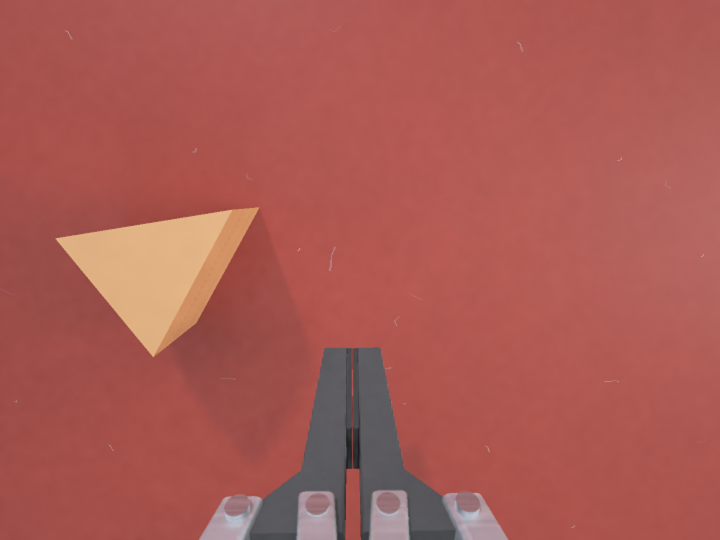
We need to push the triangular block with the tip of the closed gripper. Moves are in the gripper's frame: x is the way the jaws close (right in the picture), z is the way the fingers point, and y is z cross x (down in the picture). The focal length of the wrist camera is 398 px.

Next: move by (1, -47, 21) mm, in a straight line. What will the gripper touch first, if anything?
Nothing

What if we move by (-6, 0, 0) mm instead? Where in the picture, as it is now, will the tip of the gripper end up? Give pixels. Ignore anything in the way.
(334, 366)

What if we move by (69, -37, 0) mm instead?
(580, 260)

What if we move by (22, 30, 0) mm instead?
(414, 435)

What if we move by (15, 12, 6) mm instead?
(395, 382)

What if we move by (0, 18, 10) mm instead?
(352, 390)
